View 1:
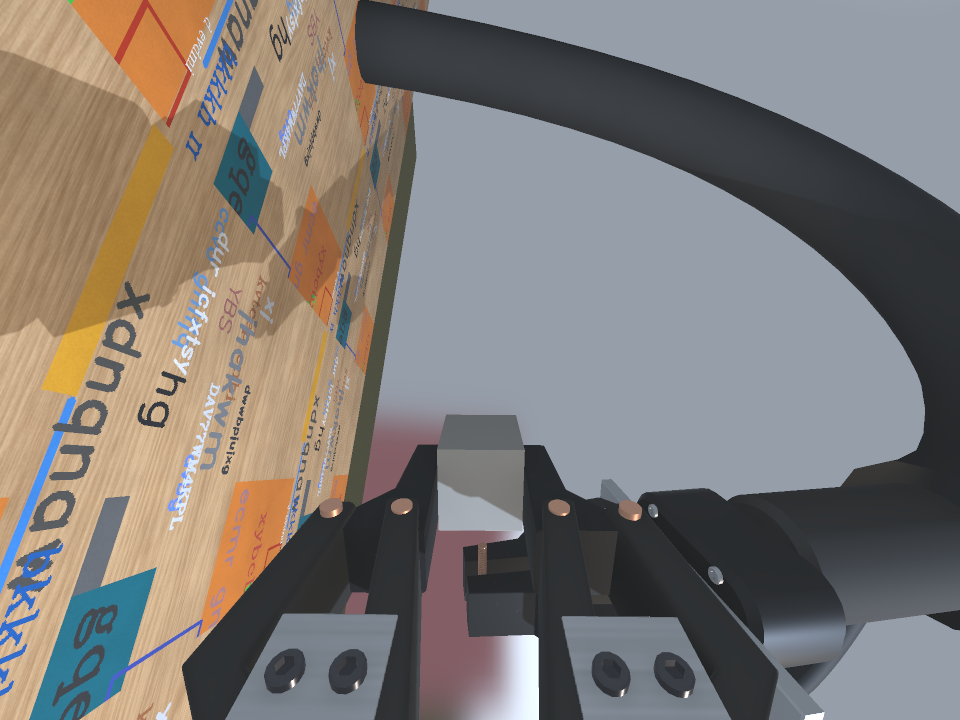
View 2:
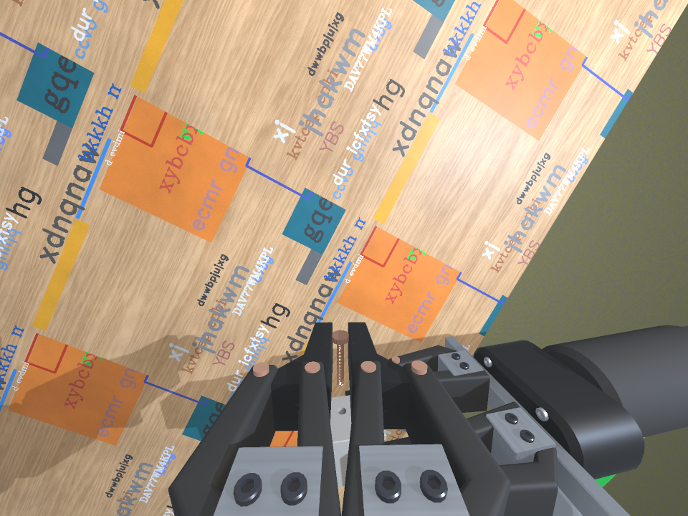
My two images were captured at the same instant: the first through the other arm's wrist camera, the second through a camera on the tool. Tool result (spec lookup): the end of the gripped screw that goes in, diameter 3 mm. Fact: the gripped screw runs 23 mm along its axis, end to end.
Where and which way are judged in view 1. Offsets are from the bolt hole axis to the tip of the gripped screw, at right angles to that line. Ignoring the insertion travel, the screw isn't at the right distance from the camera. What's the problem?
It's too far from the camera.
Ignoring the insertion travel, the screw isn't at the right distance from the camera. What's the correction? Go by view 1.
Bring it closer to the camera.
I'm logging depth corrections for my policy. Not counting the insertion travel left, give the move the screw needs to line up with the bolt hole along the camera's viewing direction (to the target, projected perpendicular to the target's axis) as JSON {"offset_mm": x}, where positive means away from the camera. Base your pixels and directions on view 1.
{"offset_mm": -1.0}
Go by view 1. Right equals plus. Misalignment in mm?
3.6 mm
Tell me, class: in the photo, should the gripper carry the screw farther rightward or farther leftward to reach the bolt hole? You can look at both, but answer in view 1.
It should carry it farther leftward.
